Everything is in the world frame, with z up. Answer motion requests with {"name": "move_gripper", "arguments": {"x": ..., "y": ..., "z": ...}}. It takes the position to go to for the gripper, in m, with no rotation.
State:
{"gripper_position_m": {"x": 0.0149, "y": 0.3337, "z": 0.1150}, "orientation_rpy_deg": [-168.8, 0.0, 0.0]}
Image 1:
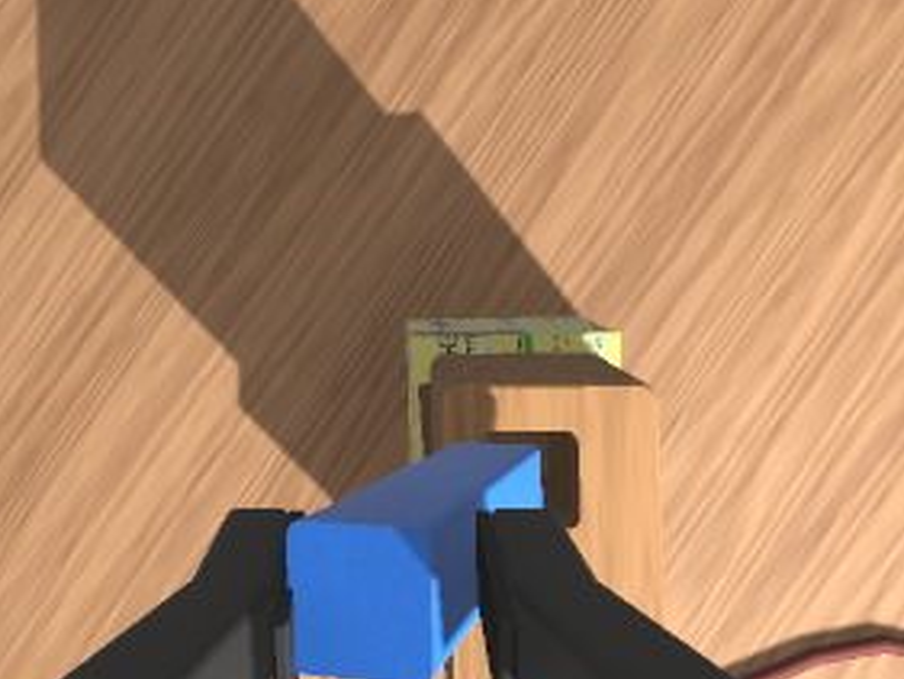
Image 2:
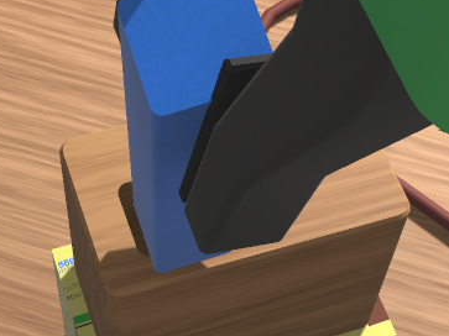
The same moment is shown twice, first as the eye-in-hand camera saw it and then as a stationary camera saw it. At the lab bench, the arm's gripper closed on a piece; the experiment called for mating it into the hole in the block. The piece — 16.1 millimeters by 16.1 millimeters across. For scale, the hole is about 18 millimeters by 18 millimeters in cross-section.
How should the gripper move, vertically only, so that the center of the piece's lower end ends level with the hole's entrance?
{"name": "move_gripper", "arguments": {"x": 0.0149, "y": 0.3337, "z": 0.1104}}

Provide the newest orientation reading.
[-168.8, 0.0, 0.0]
